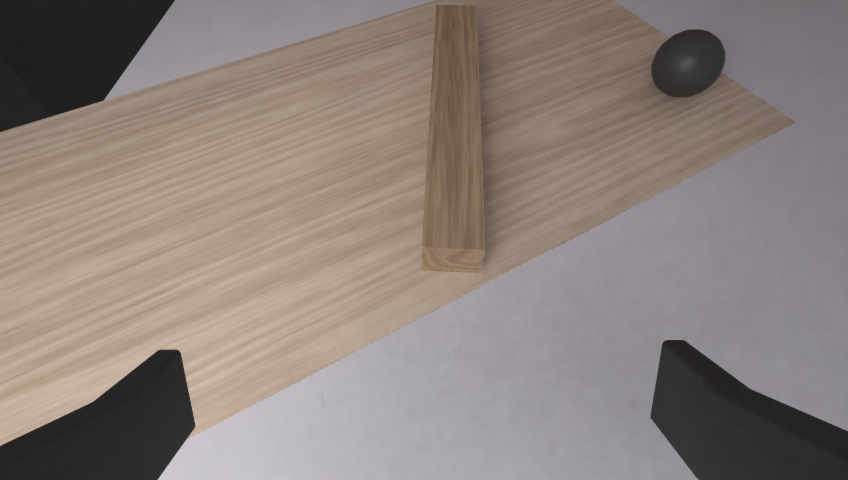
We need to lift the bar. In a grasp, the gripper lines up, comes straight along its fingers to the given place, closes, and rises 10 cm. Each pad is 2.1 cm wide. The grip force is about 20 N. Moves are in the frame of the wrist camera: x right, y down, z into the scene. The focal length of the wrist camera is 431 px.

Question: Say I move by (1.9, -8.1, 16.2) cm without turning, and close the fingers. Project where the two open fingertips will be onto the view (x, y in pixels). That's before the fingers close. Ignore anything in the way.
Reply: (367, 162) and (543, 160)

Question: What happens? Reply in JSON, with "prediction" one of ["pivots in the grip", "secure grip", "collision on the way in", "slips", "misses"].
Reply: {"prediction": "secure grip"}

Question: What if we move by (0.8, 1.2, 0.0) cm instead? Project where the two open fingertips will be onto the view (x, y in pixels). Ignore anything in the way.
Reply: (223, 442) and (691, 433)

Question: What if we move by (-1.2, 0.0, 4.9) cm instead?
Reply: (232, 340) and (545, 334)

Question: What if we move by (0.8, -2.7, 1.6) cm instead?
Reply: (250, 267) and (652, 260)
